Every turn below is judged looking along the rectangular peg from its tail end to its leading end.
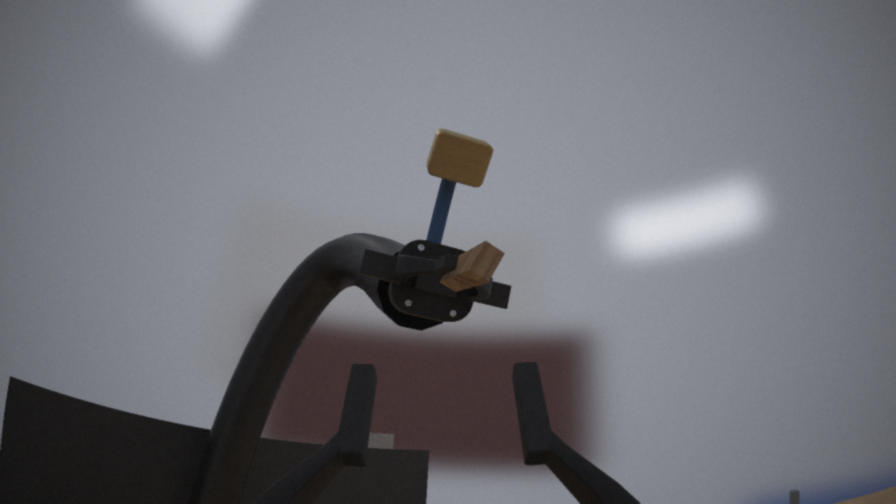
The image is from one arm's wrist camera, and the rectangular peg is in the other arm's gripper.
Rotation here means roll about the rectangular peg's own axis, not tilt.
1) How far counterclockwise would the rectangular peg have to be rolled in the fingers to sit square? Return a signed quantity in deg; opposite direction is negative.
-19
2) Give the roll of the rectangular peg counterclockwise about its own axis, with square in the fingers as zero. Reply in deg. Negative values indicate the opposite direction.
19
